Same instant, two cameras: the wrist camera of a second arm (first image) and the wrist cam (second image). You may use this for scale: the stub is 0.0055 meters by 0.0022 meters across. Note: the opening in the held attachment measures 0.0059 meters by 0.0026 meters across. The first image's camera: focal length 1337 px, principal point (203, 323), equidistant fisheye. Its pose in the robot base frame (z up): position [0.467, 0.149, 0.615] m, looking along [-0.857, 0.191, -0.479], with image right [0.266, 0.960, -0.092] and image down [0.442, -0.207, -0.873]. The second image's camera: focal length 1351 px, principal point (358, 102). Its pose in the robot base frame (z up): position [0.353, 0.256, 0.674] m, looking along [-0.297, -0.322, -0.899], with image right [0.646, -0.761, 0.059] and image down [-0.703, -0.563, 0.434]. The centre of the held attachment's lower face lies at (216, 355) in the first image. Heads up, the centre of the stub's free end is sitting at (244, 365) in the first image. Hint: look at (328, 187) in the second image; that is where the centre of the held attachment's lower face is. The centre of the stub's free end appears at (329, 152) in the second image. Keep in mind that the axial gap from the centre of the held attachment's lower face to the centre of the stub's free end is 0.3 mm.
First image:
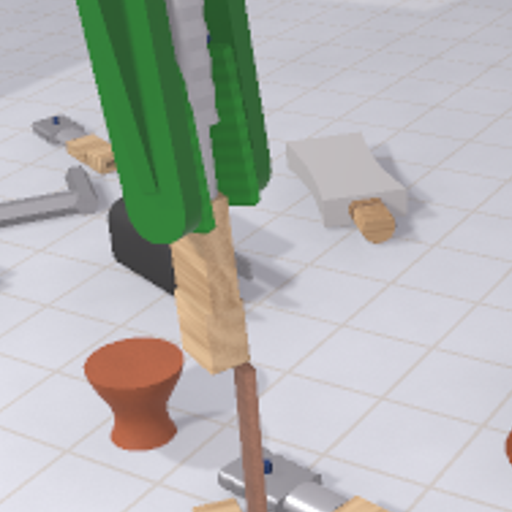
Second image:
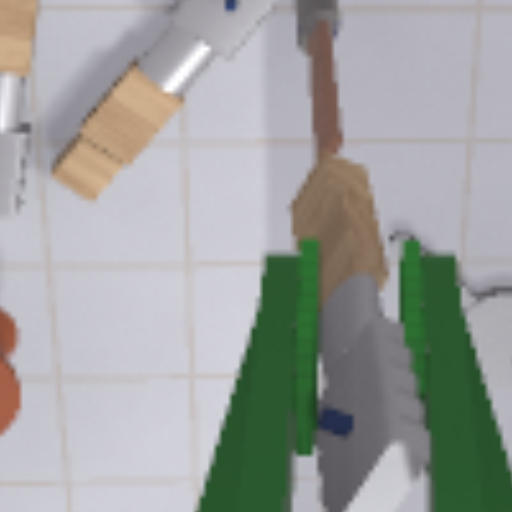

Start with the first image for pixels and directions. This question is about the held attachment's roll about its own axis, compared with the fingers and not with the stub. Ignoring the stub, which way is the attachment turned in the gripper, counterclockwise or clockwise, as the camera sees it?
It's turned clockwise in the gripper.

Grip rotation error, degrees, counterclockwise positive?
-28.3°

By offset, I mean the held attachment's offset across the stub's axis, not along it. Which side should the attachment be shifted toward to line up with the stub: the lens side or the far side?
the lens side

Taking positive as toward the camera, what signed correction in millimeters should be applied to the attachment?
+3 mm

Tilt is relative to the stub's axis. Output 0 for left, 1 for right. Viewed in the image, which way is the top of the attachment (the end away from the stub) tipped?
0

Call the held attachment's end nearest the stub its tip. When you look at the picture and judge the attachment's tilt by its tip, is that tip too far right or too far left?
The tip is too far right.

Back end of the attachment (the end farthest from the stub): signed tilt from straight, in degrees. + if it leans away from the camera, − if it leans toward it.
-1.6°

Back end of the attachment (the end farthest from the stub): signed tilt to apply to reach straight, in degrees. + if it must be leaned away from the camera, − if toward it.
1.6°

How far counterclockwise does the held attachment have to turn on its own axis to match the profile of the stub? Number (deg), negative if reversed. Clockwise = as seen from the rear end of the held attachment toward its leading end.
-2.8
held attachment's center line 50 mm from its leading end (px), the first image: (175, 63)
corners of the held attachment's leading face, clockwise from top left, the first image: (182, 349), (220, 334), (251, 361), (212, 377)
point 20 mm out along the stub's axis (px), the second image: (335, 226)
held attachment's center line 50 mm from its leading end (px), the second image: (365, 416)
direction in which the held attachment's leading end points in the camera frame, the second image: [-0.10, -0.44, 0.89]
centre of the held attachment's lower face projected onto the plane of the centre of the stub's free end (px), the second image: (328, 186)
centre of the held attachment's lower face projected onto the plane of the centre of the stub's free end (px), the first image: (216, 357)

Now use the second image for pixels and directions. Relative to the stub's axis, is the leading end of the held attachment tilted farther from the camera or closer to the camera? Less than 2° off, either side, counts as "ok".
ok
